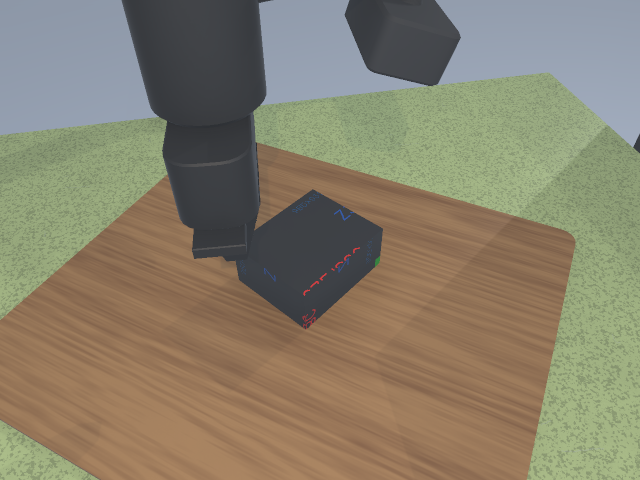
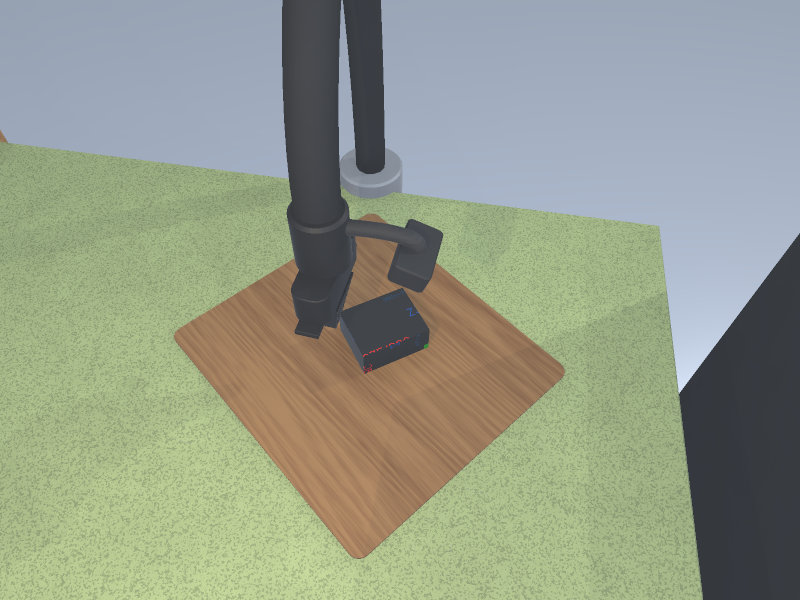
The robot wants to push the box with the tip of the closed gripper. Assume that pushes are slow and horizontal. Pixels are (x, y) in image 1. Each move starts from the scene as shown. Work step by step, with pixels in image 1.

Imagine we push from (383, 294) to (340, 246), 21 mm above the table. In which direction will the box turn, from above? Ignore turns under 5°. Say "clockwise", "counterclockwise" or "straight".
Center of mass: (309, 254)
Looking along the push, its line passes 21 mm right of the center of mass.
Pushing on the right turns it counterclockwise.
Answer: counterclockwise

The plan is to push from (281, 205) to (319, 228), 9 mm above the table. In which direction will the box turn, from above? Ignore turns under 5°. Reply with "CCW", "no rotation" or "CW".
Center of mass: (309, 254)
Looking along the push, its line passes 32 mm left of the center of mass.
Pushing on the left turns it clockwise.
Answer: CW
